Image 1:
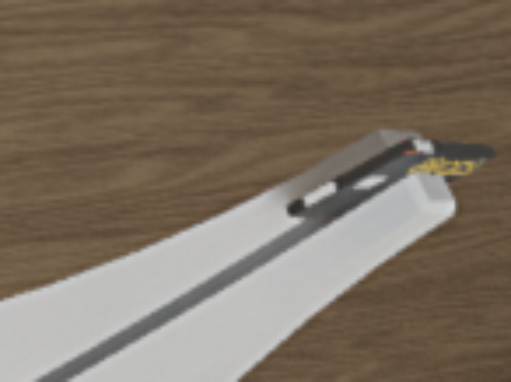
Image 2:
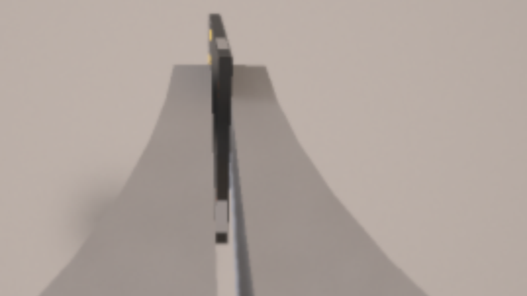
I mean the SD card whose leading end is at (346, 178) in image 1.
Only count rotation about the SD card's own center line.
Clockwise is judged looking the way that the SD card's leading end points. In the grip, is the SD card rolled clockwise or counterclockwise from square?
counterclockwise
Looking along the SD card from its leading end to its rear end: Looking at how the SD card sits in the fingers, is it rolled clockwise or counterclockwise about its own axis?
clockwise
